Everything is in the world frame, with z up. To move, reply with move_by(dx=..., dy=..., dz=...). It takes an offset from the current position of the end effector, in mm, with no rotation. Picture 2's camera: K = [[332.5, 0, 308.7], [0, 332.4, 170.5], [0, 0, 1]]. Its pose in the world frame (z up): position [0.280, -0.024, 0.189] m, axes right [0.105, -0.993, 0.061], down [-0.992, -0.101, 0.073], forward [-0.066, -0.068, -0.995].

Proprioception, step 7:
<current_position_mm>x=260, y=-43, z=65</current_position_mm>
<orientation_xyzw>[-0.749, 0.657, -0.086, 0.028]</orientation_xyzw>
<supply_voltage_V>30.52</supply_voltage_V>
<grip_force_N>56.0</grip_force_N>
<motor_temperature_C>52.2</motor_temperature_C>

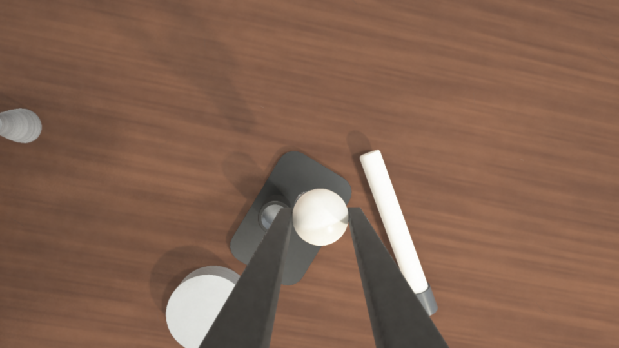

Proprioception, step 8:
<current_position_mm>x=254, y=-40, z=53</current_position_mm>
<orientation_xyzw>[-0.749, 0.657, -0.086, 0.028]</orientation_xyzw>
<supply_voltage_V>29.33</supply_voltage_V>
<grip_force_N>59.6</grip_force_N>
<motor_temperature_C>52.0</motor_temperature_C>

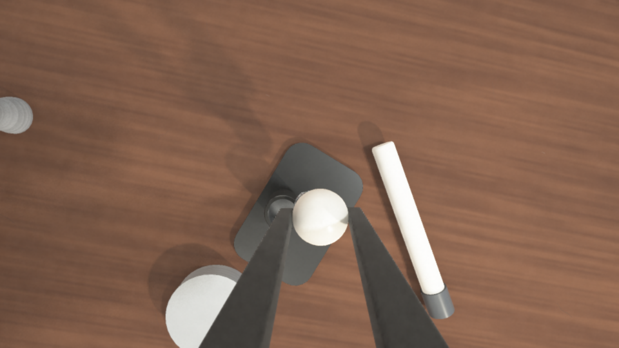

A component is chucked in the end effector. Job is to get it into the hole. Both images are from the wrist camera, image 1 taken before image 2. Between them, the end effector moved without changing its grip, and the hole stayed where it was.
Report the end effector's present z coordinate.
53

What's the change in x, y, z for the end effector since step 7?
x=-6, y=3, z=-12
